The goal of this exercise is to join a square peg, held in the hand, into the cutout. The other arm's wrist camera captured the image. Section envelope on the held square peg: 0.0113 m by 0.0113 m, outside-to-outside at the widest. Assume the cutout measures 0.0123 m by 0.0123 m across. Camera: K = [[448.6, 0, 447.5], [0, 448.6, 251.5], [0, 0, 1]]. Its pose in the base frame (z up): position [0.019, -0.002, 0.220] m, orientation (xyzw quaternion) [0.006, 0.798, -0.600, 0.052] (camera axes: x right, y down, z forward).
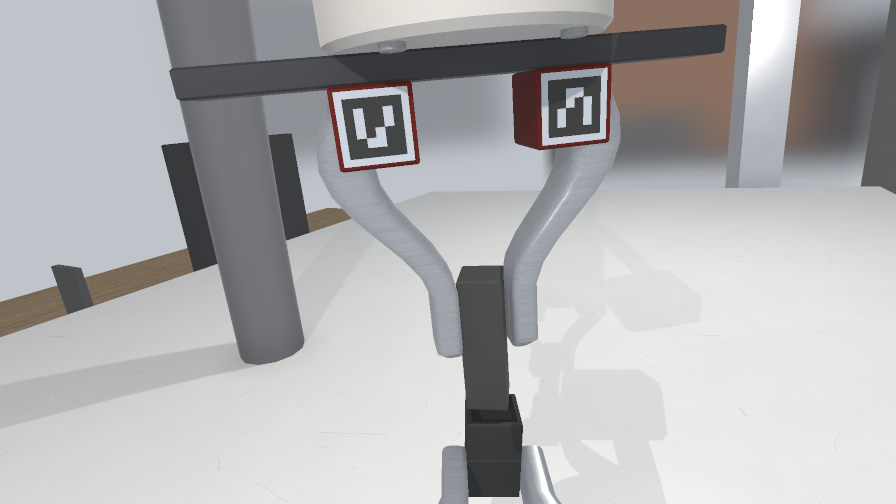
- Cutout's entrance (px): (492, 408)
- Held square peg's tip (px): (489, 397)
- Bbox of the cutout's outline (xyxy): [469, 395, 517, 422]
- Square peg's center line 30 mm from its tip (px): (482, 303)
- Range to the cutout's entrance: 13.4 cm
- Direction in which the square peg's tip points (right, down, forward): [0.09, 0.94, 0.33]
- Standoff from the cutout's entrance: 1.2 mm
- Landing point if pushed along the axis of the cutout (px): (488, 401)
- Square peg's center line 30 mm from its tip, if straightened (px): (491, 300)

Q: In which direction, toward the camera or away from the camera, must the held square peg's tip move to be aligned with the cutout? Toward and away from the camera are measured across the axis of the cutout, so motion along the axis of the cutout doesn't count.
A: Toward

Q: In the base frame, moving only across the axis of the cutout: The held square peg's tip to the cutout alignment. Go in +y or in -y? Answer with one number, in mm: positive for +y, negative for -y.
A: 3.2

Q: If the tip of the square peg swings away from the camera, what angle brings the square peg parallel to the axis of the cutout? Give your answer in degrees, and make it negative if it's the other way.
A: -4

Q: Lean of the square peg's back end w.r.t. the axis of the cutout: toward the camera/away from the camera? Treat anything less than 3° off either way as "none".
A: Toward

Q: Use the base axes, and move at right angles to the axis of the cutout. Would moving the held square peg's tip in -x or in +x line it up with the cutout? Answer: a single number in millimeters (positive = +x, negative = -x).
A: -0.9

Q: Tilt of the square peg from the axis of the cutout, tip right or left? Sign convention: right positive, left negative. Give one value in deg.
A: 5

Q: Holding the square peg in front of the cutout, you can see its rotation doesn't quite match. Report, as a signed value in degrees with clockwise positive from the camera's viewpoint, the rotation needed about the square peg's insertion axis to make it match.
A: -10 degrees

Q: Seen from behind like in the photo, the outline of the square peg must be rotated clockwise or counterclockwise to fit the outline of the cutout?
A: counterclockwise

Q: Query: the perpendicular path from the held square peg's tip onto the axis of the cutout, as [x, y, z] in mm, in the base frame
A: [-0.9, 3.2, 0.0]

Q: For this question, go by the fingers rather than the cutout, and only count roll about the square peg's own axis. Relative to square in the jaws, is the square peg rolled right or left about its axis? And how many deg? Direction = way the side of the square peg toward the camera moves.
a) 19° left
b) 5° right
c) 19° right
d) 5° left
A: a

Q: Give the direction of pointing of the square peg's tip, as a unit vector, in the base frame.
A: [0.00, -0.06, -1.00]

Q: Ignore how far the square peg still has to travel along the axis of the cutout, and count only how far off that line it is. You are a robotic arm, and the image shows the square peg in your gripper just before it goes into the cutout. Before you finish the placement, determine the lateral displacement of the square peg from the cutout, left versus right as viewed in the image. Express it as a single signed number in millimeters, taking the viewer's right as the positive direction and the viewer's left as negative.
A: -1.1 mm

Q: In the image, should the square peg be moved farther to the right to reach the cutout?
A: Yes

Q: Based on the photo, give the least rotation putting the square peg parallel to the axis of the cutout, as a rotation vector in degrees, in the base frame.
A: [4, -5, 0]
